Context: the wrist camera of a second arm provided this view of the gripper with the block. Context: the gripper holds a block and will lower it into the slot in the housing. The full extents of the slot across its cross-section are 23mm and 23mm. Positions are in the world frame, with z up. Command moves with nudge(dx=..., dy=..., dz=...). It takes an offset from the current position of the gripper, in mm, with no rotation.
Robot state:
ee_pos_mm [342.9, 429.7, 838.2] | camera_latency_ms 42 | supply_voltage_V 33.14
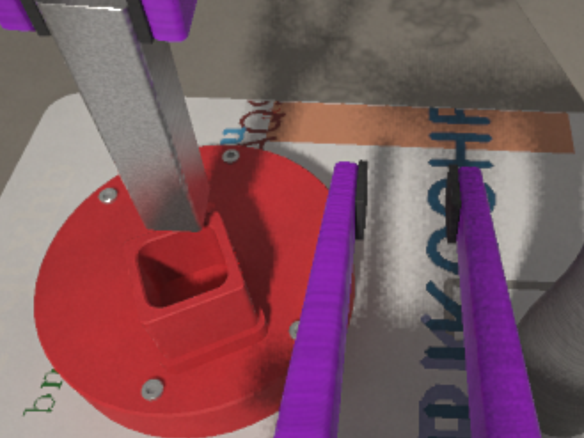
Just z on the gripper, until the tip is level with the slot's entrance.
nudge(dx=0.0, dy=0.0, dz=-5.0)
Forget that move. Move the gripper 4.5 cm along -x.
nudge(dx=-45.0, dy=0.0, dz=0.0)
